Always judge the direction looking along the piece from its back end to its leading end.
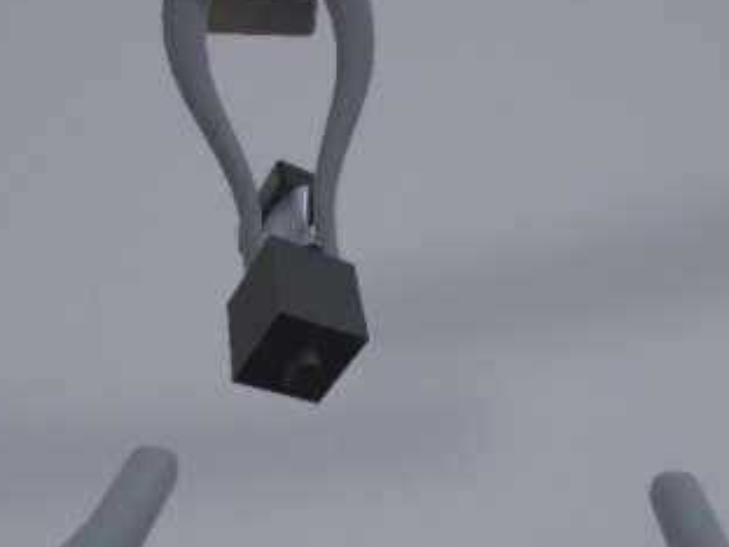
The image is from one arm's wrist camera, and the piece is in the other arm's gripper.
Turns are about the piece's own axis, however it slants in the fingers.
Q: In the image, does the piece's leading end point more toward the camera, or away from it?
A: Toward

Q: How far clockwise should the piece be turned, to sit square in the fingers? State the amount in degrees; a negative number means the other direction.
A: 28

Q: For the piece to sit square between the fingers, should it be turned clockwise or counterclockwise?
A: Clockwise
